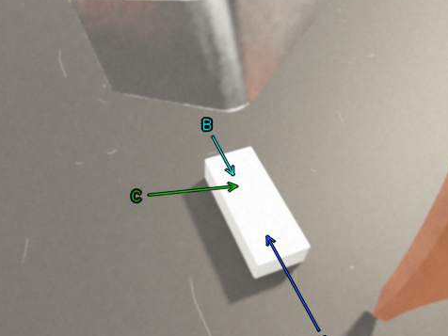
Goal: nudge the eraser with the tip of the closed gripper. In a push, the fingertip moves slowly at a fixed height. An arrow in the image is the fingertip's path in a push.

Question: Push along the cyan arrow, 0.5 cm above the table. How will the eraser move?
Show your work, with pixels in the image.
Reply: The push goes from (212, 136) to (233, 174).
In the image, it goes mostly down.
The center of mass is at (252, 208).
The push's line passes through the center of mass.
Pushing down, through the center of mass, slides it with almost no turn.
Answer: It slides along with almost no turn.
